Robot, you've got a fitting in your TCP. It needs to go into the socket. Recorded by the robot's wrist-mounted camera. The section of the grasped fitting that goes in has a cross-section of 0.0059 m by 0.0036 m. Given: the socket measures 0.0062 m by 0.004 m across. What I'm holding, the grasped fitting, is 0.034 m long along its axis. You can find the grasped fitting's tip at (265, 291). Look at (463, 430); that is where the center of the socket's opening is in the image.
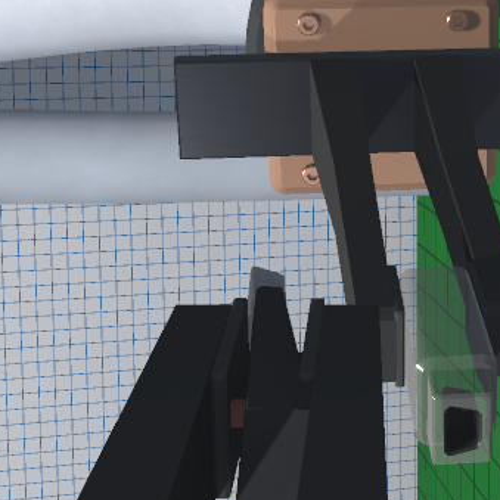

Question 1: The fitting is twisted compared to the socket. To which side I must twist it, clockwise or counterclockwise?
Counterclockwise

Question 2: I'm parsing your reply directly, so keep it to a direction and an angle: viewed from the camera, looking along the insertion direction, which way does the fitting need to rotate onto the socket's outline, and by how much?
counterclockwise 8°

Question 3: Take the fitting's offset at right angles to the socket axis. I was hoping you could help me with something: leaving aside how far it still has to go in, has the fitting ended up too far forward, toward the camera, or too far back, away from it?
forward

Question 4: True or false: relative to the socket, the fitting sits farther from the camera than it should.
False

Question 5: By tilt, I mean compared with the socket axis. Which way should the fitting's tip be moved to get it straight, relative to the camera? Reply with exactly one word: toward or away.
toward

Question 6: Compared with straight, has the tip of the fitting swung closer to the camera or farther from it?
farther

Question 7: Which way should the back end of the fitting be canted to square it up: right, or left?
It should be canted left.

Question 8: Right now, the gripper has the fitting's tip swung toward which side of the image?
Left

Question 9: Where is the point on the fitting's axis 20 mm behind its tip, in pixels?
(269, 384)

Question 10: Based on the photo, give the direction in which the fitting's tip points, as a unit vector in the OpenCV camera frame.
[-0.14, -0.25, 0.96]

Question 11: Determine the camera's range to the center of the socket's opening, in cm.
14.7 cm

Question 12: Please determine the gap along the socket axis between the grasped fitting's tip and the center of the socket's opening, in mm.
8.2

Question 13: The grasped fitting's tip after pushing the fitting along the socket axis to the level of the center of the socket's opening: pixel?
(267, 258)

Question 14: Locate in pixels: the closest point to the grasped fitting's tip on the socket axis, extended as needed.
(472, 471)
